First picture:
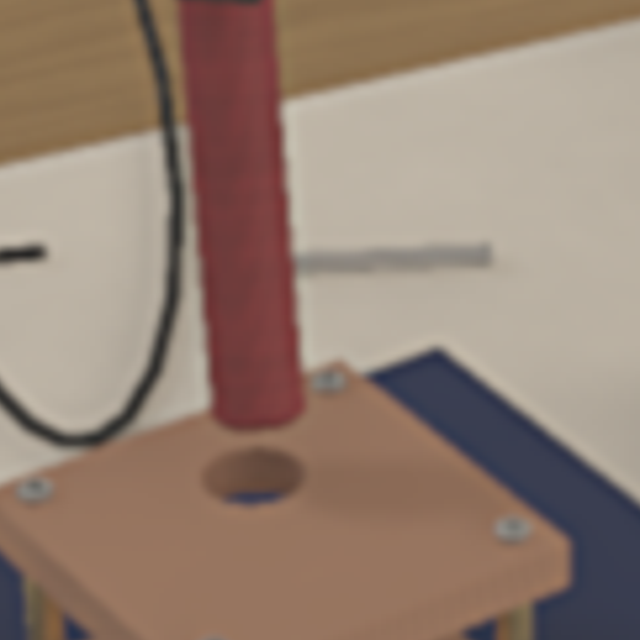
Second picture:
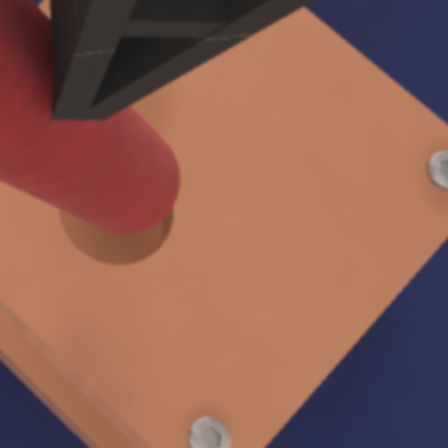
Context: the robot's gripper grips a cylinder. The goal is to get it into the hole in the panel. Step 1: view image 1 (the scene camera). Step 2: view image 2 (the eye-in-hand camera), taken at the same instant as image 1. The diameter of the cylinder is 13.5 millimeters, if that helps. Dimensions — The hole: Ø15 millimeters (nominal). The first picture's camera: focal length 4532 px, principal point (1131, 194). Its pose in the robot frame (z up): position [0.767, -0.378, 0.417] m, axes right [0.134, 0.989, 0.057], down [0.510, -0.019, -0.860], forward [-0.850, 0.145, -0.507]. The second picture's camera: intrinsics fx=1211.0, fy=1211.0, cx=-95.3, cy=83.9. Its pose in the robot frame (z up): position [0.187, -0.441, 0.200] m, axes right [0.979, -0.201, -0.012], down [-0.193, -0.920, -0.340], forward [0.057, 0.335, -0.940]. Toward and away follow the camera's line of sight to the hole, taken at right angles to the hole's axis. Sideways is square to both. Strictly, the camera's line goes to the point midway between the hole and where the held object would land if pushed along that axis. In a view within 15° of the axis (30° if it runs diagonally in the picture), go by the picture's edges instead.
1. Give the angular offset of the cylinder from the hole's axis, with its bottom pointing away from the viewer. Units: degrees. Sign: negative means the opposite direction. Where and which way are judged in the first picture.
-21
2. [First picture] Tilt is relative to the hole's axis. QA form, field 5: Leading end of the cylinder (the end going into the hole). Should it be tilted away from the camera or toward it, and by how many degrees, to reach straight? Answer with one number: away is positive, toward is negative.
21°
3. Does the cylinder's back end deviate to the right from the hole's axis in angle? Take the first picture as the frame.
No
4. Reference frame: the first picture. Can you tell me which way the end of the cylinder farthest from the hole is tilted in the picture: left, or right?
Left
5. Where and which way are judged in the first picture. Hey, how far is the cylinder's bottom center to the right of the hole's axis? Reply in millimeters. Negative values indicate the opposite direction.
1
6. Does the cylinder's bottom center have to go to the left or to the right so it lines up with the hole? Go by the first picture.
Left
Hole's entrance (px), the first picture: (253, 475)
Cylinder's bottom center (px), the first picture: (259, 423)
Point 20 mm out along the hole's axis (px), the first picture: (247, 359)
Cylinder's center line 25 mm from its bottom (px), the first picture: (245, 252)
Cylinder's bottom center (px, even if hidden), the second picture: (126, 180)
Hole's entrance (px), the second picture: (116, 208)
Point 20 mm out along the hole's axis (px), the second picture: (142, 165)
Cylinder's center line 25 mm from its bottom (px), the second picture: (83, 149)
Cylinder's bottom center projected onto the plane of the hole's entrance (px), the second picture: (115, 199)
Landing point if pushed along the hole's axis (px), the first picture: (261, 476)
